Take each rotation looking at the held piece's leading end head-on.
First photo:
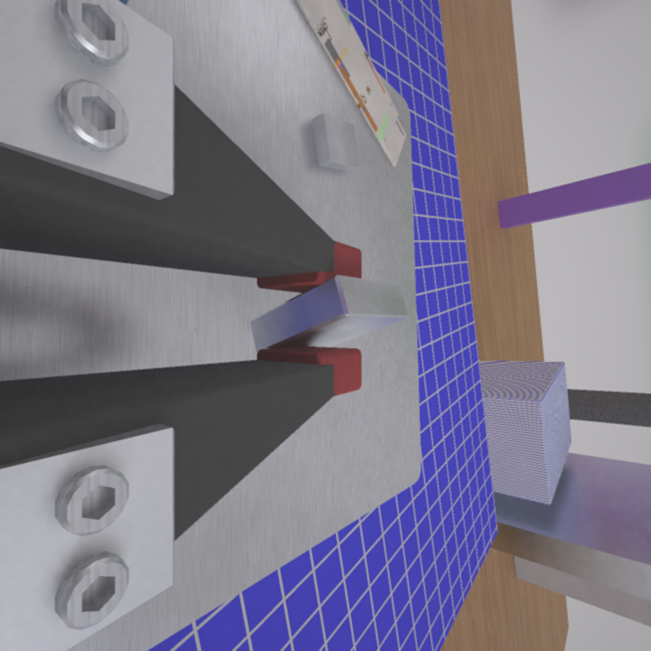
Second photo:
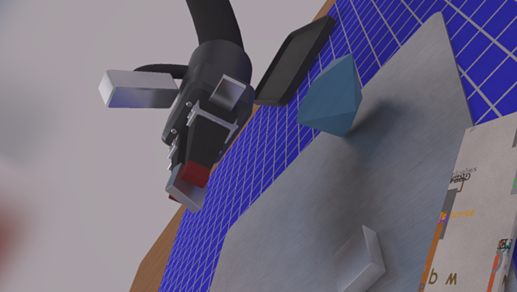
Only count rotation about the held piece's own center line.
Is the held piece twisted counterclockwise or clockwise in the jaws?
Clockwise
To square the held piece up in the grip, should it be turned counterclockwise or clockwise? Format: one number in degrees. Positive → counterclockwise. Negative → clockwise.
18
